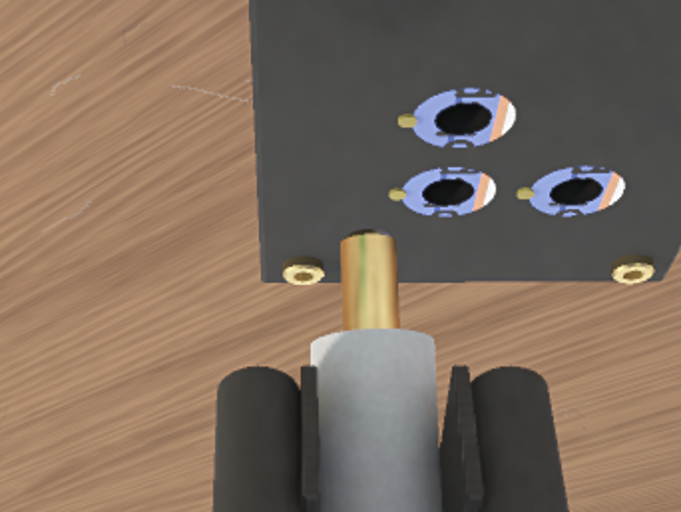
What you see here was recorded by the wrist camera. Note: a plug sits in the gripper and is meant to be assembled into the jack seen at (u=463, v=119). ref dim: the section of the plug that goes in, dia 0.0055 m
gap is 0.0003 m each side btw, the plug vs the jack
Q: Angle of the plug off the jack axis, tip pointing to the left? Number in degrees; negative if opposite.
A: 0
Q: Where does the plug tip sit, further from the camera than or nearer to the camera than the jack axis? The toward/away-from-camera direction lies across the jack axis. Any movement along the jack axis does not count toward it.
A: Nearer
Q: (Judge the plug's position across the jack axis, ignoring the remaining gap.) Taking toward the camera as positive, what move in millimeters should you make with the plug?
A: -5 mm
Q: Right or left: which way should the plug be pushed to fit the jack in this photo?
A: It should be pushed to the right.
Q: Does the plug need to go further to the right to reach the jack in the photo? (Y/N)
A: Y
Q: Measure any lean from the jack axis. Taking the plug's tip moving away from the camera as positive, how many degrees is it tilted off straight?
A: -11°
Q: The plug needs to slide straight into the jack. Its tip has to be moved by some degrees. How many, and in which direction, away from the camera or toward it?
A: 11 degrees, away from the camera.
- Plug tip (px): (368, 235)
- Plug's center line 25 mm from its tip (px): (377, 488)
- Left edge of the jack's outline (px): (434, 121)
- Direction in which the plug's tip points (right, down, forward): [-0.02, -0.98, 0.21]
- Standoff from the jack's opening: 16 mm
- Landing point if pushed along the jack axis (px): (363, 96)
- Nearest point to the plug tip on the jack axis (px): (471, 254)
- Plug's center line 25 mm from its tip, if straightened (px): (375, 477)
